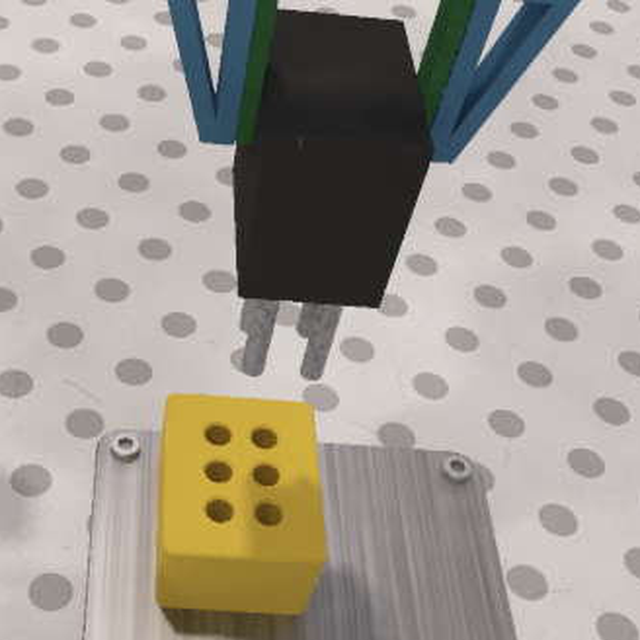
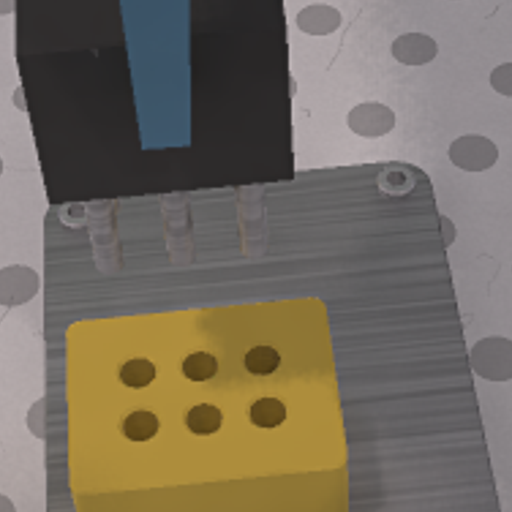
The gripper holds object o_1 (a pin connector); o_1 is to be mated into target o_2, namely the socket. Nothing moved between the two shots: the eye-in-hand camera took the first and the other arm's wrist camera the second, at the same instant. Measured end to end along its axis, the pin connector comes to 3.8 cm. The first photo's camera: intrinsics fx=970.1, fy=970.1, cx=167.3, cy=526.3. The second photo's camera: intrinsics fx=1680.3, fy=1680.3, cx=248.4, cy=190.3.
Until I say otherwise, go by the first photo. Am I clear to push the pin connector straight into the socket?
Yes. It's lined up and straight, so guide it straight in.

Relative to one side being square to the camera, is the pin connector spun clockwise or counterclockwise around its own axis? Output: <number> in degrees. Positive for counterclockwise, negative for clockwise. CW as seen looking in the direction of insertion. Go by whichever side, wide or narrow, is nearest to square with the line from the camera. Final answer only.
13
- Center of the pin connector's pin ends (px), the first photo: (278, 328)
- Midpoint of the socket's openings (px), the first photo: (243, 472)
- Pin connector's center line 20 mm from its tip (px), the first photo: (308, 208)
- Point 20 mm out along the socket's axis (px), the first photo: (263, 390)
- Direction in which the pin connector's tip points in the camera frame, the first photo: [-0.09, 0.57, 0.82]
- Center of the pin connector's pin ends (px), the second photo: (180, 228)
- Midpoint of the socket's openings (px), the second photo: (202, 390)
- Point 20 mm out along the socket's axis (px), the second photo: (189, 295)
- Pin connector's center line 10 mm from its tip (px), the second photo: (172, 169)
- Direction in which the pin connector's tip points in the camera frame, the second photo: [0.05, 0.65, 0.76]
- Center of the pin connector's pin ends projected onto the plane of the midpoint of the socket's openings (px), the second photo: (201, 390)
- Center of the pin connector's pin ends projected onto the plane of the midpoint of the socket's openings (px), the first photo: (243, 471)
